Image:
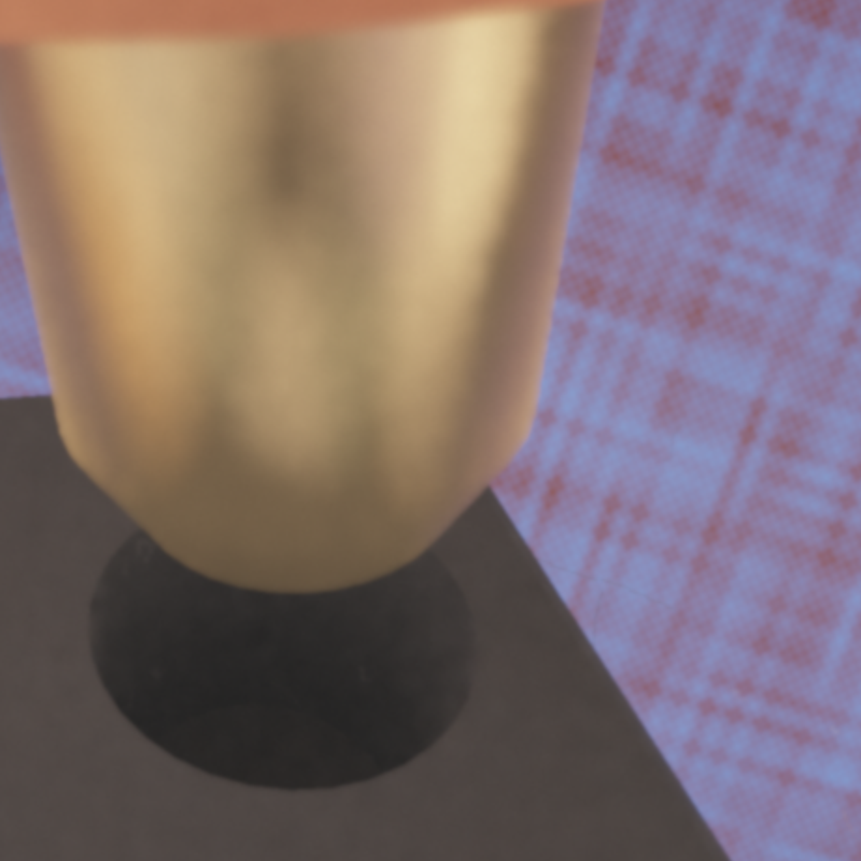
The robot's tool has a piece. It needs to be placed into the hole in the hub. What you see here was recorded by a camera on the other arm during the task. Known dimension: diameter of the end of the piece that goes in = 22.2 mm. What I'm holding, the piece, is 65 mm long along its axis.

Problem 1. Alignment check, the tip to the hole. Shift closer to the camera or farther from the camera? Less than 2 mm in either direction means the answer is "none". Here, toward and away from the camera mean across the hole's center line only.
none

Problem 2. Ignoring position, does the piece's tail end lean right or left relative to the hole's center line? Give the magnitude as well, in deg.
left, 5°
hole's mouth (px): (281, 611)
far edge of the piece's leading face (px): (301, 393)
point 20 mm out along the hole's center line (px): (309, 307)
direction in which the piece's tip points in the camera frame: [0.07, 0.83, 0.56]
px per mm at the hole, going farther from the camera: 12.9
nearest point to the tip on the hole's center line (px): (293, 478)
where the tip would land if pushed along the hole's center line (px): (280, 611)
